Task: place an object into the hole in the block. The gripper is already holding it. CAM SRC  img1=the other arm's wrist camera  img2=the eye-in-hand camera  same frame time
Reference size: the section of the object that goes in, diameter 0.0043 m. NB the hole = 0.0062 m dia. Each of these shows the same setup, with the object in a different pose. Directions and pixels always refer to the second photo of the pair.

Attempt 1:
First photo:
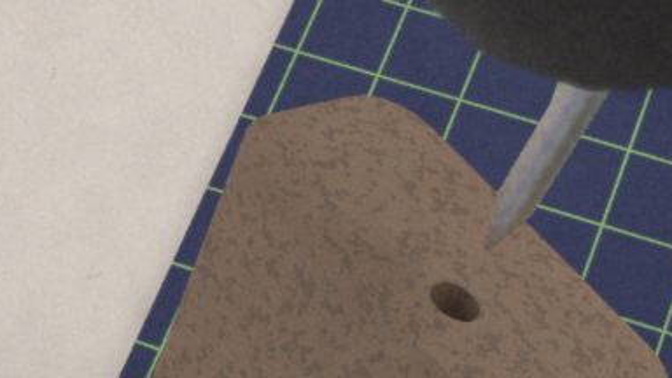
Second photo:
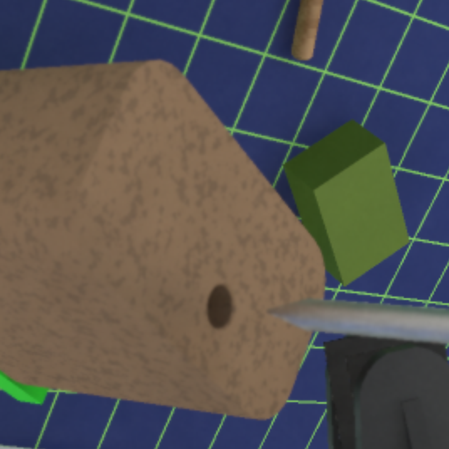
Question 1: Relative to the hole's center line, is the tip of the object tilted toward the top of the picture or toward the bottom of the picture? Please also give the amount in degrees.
0.0°

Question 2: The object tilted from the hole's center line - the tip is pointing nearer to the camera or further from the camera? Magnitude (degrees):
0.0°

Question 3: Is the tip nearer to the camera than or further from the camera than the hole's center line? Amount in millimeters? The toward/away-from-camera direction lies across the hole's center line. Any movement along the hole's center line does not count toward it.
0.0 mm
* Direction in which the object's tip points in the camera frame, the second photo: [-0.81, -0.10, 0.57]
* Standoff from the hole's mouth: 7.9 mm

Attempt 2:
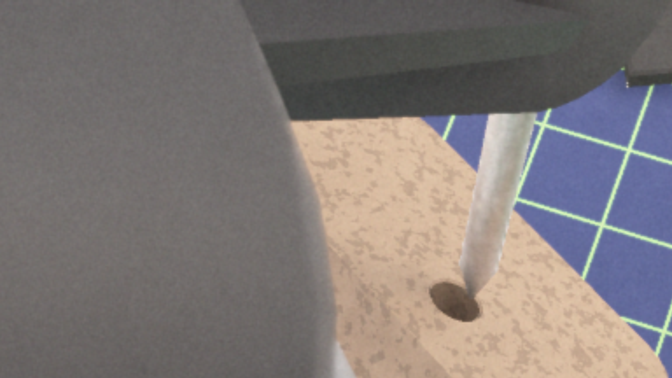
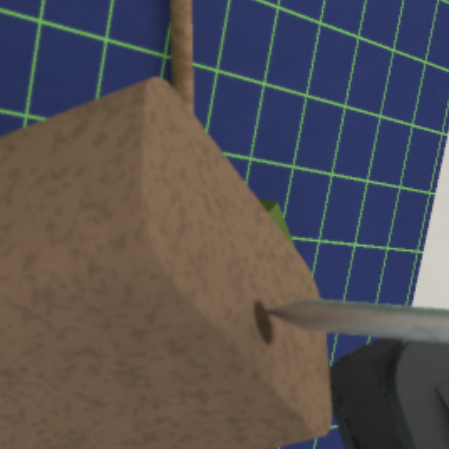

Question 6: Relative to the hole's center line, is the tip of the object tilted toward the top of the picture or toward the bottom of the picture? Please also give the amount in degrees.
Up, 17.6°

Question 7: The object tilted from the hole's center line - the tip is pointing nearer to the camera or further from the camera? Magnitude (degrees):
Further, 16.2°

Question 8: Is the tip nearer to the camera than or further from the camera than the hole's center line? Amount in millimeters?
Further, 1.6 mm
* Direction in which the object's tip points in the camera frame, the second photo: [-0.81, -0.10, 0.57]
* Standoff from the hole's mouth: 0.3 mm

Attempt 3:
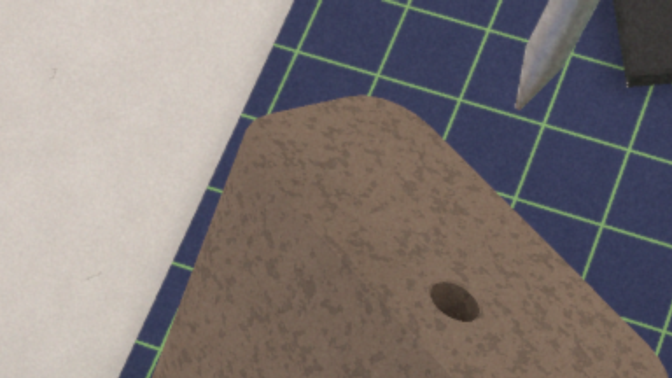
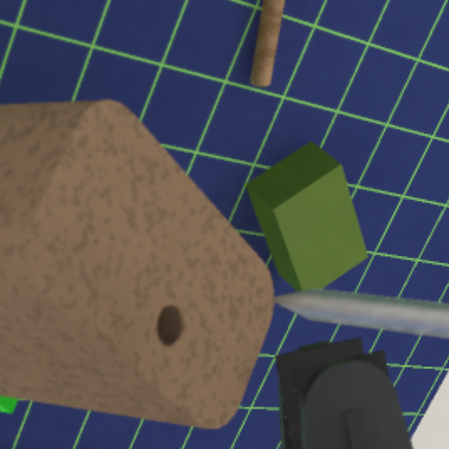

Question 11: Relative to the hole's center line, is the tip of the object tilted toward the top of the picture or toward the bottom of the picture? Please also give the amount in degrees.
Up, 2.1°

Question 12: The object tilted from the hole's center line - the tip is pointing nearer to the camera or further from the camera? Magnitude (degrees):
Further, 1.8°

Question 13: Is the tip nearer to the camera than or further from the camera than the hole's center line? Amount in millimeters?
Nearer, 4.6 mm
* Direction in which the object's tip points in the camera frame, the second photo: [-0.79, -0.13, 0.60]
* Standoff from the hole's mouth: 21.2 mm

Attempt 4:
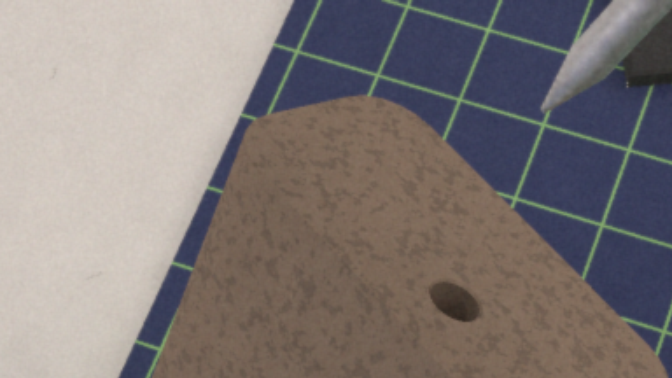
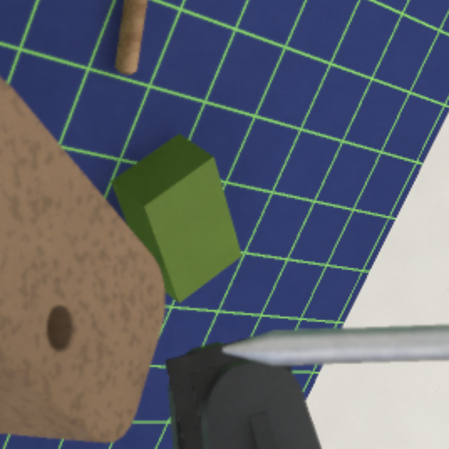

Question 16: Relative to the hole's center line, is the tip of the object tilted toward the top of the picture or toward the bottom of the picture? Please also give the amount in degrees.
Down, 4.2°

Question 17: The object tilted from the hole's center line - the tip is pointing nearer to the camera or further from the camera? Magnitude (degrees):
Nearer, 12.3°

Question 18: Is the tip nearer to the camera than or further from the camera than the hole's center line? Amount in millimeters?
Nearer, 2.5 mm
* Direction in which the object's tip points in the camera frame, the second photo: [-0.97, 0.03, 0.24]
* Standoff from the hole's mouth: 25.9 mm
